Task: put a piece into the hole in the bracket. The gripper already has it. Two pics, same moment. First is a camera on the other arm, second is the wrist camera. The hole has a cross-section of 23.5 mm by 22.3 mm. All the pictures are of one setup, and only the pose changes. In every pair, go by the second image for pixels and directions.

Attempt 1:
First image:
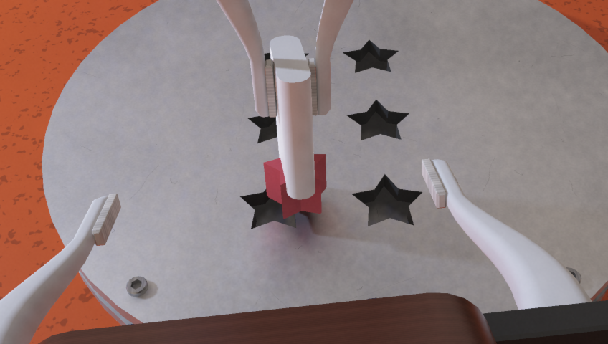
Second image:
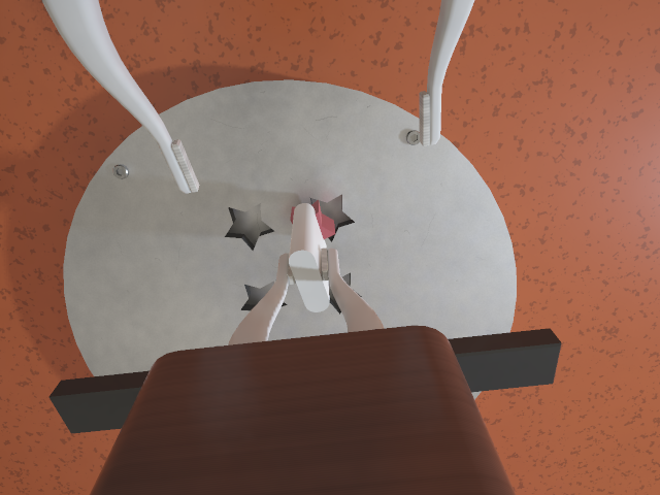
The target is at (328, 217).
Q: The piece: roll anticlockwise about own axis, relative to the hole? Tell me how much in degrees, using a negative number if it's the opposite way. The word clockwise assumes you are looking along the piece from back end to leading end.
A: 10
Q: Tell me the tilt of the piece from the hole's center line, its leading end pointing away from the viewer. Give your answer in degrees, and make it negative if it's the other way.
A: -7

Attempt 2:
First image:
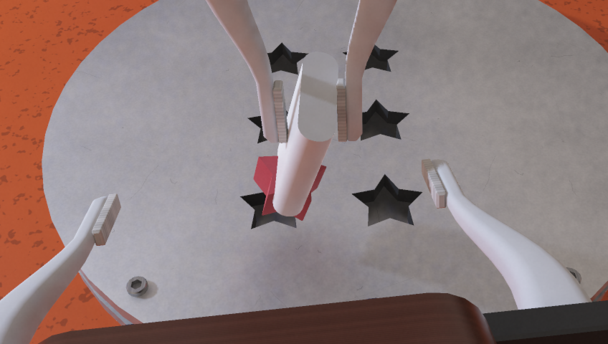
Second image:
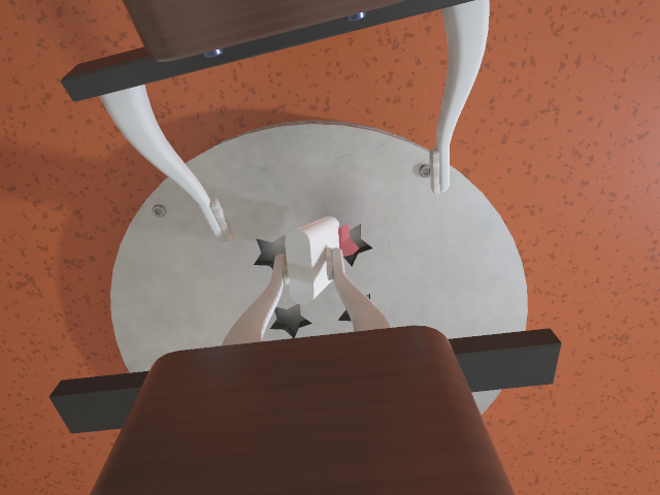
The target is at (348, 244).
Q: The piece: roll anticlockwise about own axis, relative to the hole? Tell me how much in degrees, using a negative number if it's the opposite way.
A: -3
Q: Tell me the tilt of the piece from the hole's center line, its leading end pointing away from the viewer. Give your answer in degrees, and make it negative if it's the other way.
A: 13

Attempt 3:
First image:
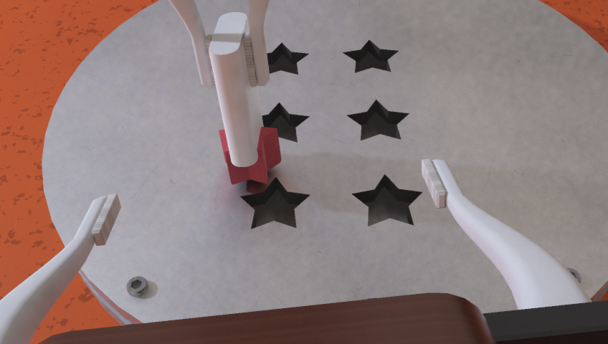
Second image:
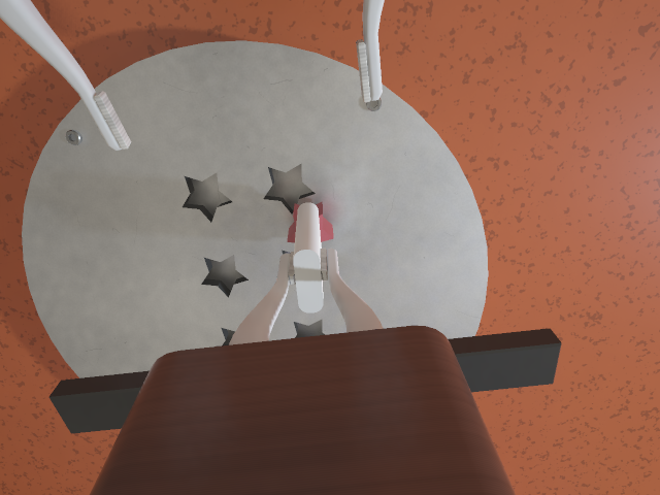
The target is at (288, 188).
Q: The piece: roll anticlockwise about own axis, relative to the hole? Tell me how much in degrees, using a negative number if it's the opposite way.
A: -3
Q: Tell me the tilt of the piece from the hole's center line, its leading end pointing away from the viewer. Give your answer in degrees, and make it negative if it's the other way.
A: -5

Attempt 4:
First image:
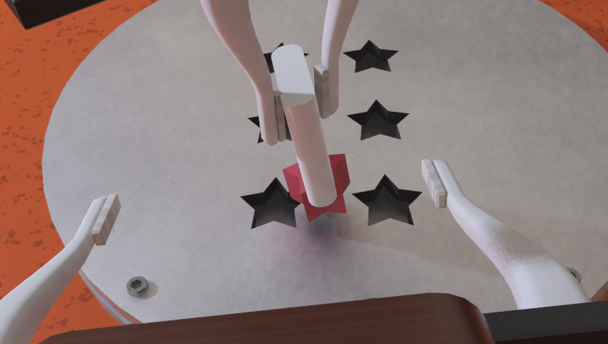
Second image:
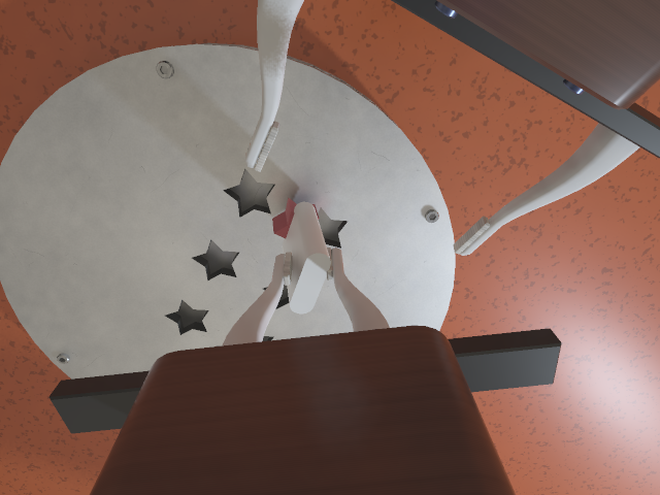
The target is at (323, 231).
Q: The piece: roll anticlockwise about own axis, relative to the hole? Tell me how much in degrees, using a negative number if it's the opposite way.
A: 10
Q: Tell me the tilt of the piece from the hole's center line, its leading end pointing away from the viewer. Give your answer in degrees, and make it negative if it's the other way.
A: -2

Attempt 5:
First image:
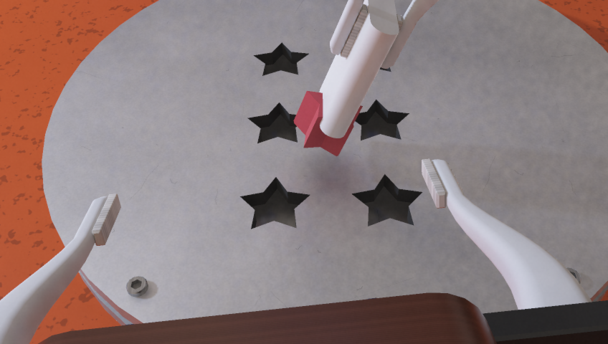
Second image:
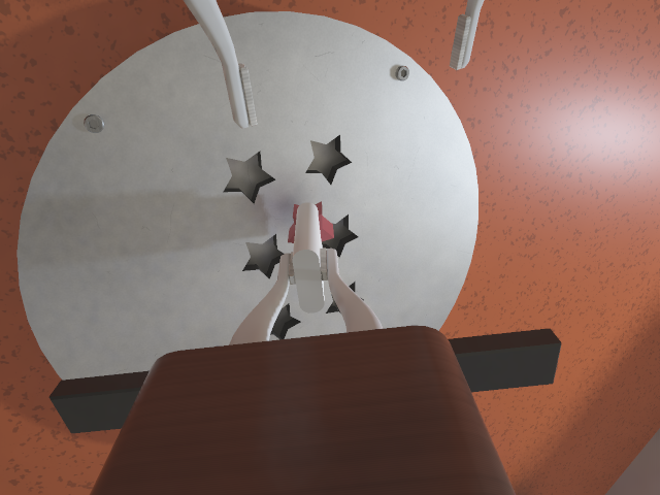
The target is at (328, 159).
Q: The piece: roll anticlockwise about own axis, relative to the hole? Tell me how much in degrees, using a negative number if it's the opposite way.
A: -1
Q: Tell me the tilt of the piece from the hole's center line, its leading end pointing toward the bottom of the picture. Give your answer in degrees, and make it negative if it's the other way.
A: -4
